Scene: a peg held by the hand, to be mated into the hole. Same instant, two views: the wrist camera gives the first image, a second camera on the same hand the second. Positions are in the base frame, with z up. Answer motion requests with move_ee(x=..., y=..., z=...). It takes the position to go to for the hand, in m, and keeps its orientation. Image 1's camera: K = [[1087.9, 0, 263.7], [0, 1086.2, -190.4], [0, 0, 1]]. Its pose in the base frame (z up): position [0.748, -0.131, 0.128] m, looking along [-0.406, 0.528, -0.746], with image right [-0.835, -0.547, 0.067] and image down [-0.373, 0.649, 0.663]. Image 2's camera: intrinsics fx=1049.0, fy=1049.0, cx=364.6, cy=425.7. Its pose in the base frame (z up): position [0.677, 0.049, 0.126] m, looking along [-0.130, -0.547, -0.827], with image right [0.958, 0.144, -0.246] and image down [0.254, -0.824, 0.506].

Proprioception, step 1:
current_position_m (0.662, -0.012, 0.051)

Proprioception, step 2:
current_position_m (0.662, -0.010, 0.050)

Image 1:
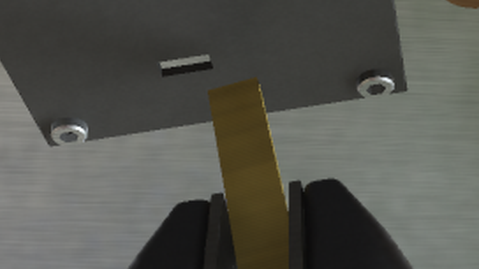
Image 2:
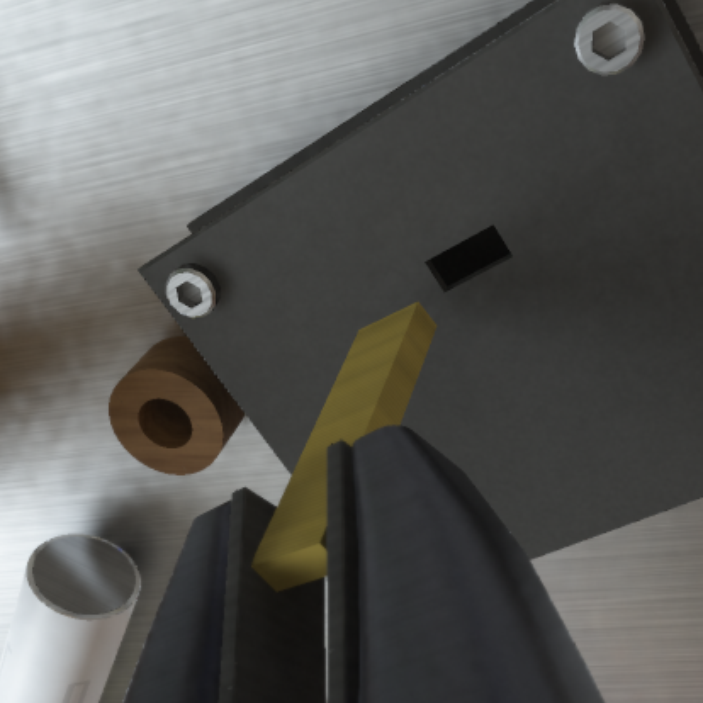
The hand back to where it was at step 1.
move_ee(x=0.662, y=-0.012, z=0.051)
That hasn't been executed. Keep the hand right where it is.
move_ee(x=0.662, y=-0.010, z=0.050)
